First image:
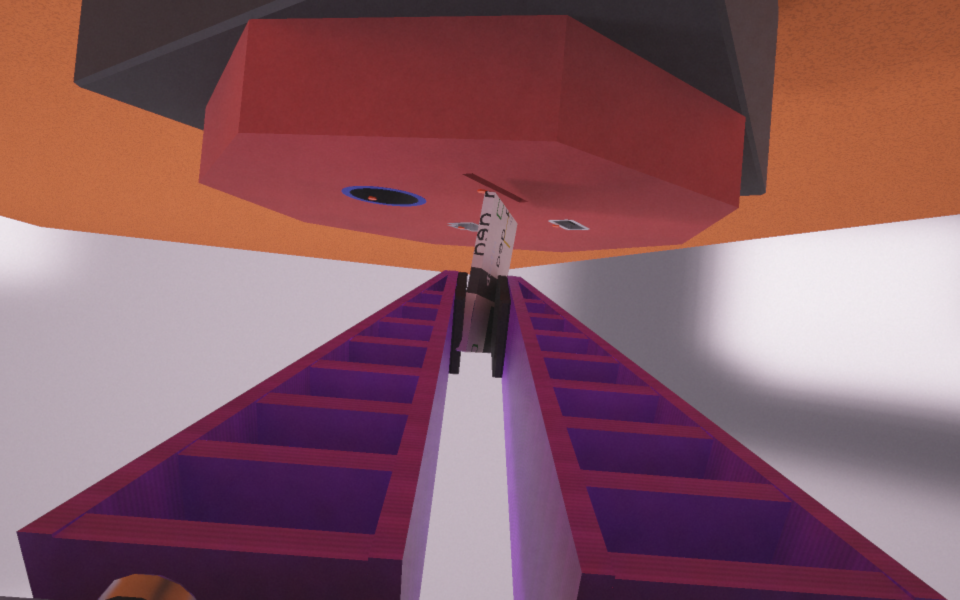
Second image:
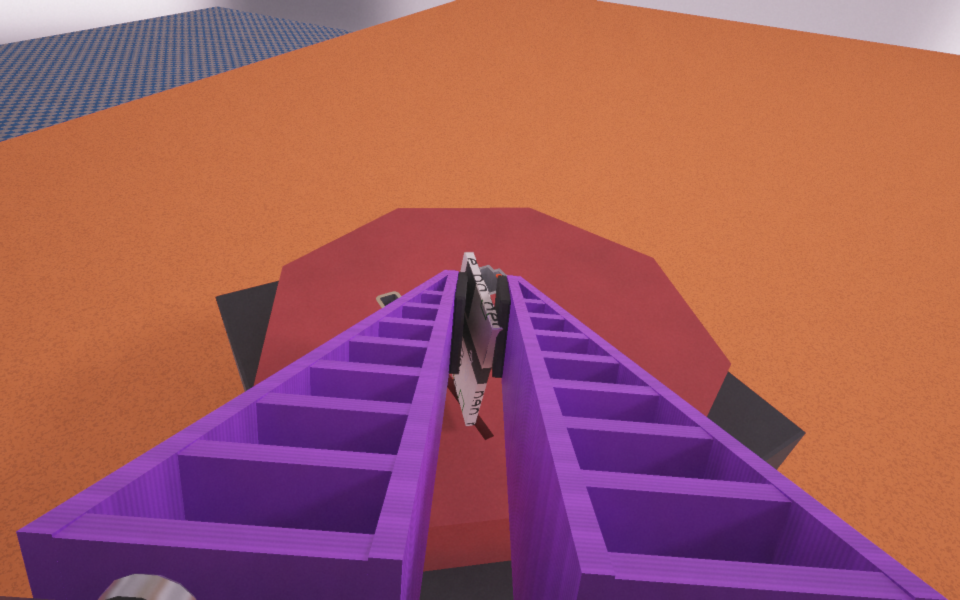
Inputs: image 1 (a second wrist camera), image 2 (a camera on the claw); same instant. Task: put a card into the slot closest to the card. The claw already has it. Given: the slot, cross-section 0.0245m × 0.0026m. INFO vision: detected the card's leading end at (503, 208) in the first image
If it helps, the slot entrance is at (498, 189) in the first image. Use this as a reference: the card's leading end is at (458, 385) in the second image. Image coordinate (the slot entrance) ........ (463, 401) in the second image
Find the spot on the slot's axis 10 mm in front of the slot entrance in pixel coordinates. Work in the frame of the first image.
(494, 235)

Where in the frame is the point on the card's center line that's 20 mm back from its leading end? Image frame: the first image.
(486, 297)

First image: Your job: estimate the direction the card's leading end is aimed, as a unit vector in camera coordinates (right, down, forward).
[0.18, -0.98, 0.07]

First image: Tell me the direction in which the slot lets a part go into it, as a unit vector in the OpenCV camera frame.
[0.09, -1.00, 0.02]

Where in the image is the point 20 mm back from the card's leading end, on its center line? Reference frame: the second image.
(472, 328)

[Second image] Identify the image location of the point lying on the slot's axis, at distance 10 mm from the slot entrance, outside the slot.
(466, 374)

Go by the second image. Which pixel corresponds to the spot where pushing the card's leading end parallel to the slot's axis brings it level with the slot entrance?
(458, 394)

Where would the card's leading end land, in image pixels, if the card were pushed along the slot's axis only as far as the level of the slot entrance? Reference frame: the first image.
(504, 192)

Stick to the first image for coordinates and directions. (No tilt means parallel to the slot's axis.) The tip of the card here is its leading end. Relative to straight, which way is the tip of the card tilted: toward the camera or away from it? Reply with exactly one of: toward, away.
away

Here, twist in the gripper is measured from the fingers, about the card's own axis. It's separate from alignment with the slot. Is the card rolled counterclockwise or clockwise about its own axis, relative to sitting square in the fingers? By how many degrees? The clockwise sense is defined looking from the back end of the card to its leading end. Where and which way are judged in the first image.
17° counterclockwise

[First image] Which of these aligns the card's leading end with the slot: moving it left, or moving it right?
left

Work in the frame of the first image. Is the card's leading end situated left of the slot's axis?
no

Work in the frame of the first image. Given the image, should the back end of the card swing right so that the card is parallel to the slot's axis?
yes

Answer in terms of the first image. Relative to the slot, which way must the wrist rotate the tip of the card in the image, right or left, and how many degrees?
Left, 5 degrees

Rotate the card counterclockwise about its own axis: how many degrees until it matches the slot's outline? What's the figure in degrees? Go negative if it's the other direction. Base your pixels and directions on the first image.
17

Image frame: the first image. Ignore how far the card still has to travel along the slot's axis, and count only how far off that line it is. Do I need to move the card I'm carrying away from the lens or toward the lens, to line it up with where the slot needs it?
I need to move it toward the lens.

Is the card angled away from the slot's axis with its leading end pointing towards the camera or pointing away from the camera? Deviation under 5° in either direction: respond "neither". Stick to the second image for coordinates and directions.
neither

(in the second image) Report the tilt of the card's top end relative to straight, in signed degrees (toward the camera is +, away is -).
+2°

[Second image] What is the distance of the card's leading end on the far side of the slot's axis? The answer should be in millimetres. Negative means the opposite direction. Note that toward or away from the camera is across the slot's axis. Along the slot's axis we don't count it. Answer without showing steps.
2
